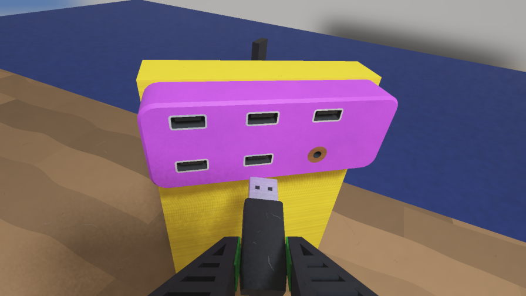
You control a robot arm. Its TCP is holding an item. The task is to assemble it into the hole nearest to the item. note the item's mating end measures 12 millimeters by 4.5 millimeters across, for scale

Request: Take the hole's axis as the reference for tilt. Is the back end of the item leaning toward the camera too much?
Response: No
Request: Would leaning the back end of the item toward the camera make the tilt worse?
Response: No
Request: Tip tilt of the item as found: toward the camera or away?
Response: As found, the tip is tilted 3° toward the camera.
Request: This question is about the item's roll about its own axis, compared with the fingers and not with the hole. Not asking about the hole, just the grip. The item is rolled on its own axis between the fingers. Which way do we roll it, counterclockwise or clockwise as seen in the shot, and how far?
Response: Counterclockwise, 10°
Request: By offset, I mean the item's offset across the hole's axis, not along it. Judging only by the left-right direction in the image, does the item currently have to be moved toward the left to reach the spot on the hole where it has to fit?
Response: No
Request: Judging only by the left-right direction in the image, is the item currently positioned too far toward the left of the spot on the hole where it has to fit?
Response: Yes
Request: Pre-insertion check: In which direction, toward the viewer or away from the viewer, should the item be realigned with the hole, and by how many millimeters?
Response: Toward the viewer, 4.1 mm
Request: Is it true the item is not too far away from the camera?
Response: No
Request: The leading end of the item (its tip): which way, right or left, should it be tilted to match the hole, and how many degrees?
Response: Left, 15°
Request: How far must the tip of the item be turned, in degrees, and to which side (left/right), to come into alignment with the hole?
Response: 15 degrees, left
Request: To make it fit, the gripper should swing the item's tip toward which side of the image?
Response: Left
